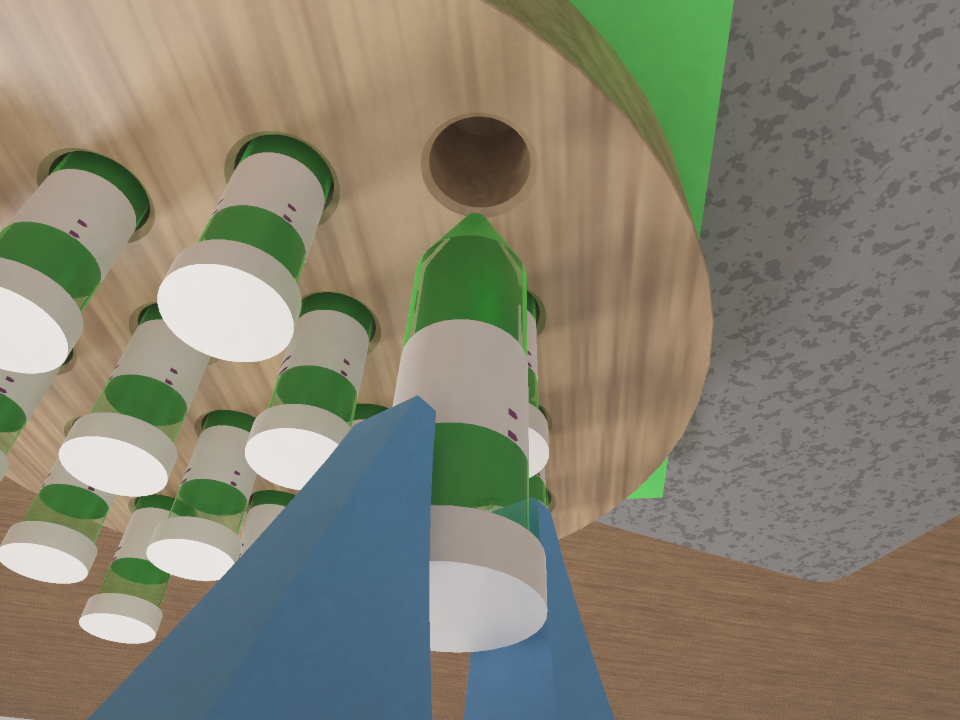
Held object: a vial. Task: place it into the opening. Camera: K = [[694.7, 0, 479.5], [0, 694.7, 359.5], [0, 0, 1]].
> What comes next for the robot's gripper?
It's lined up and straight, so push it straight in.
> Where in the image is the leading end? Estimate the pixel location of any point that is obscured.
[475, 223]
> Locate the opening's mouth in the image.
[479, 168]
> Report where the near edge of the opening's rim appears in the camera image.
[482, 120]
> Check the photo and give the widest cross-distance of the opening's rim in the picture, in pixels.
102
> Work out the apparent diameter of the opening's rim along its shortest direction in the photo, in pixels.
91
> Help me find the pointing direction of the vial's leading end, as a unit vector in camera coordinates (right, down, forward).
[0.04, -0.71, 0.70]
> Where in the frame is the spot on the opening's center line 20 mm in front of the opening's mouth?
[476, 212]
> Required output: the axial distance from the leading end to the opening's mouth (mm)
24.6
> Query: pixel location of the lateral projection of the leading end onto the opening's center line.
[475, 223]
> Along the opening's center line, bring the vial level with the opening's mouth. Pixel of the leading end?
[479, 168]
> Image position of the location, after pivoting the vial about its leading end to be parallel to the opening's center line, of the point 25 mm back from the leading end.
[471, 293]
